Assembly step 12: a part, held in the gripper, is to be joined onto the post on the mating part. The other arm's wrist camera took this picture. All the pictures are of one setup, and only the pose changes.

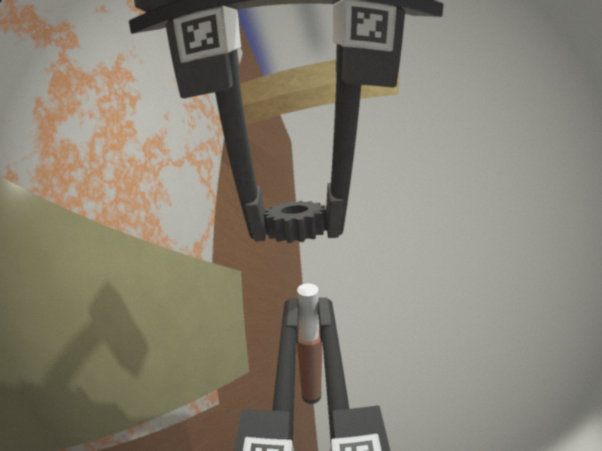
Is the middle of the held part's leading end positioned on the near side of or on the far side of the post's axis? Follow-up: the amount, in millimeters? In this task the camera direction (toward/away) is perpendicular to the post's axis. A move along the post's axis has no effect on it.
far side, 2.6 mm
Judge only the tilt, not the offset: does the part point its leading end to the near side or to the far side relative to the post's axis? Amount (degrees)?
0°
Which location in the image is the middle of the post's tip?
(307, 289)
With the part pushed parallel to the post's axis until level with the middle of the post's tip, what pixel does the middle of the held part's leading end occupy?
(299, 287)

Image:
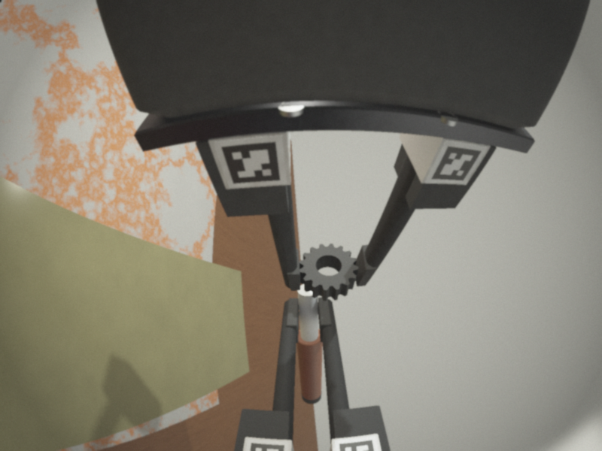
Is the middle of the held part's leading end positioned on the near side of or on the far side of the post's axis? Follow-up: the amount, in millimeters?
far side, 1.2 mm
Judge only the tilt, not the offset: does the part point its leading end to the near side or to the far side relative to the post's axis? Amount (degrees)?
far side, 21°
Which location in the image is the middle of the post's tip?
(307, 289)
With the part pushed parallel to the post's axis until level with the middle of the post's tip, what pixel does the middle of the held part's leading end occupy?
(327, 288)

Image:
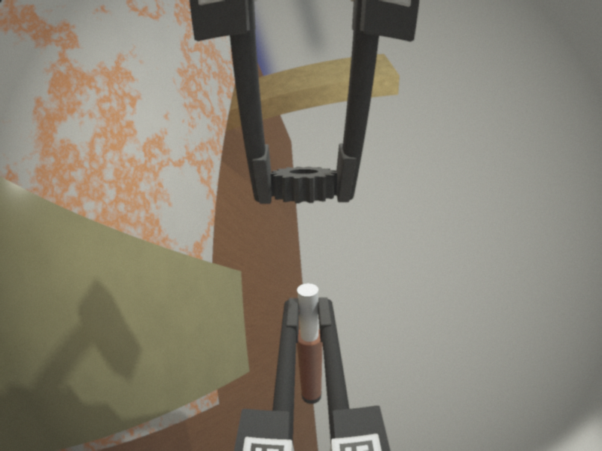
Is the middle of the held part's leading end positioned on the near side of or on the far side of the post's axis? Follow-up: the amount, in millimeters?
far side, 2.0 mm
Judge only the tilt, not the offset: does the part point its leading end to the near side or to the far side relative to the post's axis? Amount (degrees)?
far side, 2°
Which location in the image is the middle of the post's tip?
(307, 289)
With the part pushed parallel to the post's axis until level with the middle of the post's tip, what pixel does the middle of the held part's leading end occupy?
(307, 287)

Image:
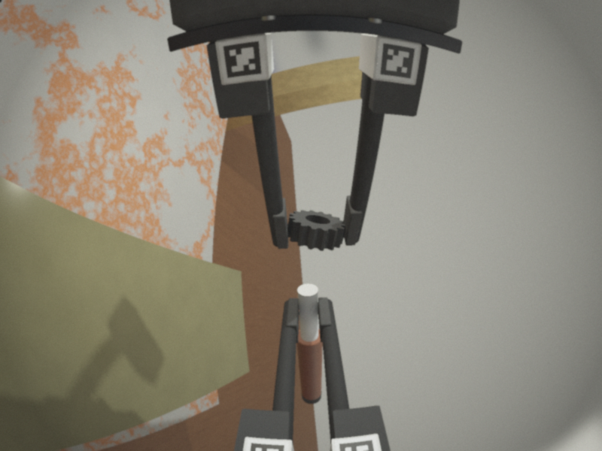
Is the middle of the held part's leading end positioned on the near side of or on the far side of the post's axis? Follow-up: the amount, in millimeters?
far side, 10.8 mm
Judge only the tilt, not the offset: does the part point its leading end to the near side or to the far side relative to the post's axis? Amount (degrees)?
near side, 1°
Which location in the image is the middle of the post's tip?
(307, 289)
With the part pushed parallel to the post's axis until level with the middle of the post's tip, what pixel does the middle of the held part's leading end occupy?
(315, 280)

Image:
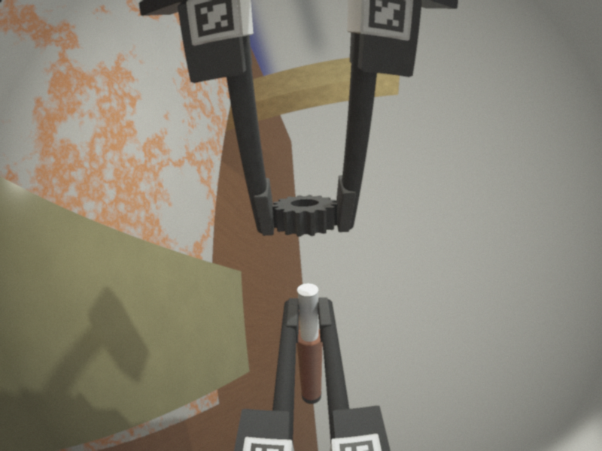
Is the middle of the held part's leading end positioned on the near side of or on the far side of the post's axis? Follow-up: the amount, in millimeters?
0.0 mm
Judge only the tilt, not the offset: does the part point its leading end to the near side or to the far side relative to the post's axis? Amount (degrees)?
0°
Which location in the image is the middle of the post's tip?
(307, 289)
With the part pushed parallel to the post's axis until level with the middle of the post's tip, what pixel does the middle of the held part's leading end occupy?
(307, 289)

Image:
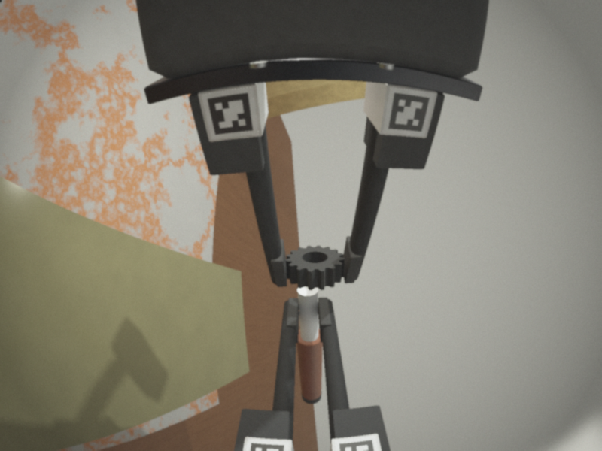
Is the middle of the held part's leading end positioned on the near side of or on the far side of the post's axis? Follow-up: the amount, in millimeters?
near side, 0.1 mm
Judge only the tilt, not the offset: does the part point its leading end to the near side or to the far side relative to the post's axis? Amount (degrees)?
near side, 3°
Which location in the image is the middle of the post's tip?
(307, 289)
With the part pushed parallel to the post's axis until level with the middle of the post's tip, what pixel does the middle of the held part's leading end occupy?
(315, 289)

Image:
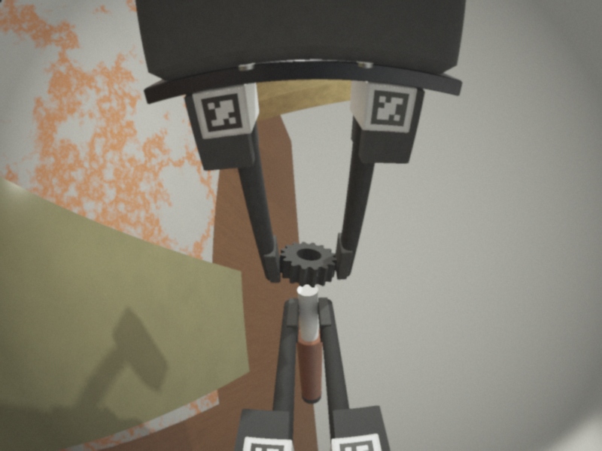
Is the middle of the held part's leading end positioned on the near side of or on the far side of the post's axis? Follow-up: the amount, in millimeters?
far side, 3.6 mm
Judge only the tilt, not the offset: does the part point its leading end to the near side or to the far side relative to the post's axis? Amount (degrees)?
0°
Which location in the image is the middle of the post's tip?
(307, 289)
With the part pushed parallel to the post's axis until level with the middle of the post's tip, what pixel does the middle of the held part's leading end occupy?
(307, 286)

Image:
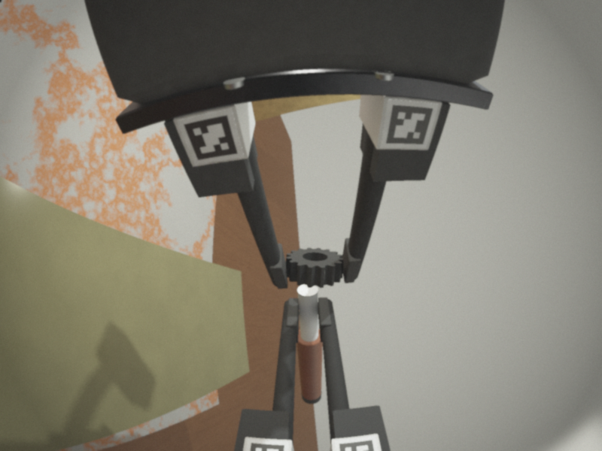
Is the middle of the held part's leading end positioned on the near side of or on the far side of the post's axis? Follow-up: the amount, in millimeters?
near side, 0.1 mm
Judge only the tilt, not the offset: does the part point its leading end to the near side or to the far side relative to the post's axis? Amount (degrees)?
near side, 9°
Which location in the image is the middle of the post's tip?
(307, 289)
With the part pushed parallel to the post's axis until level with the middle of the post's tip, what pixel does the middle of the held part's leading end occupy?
(314, 289)
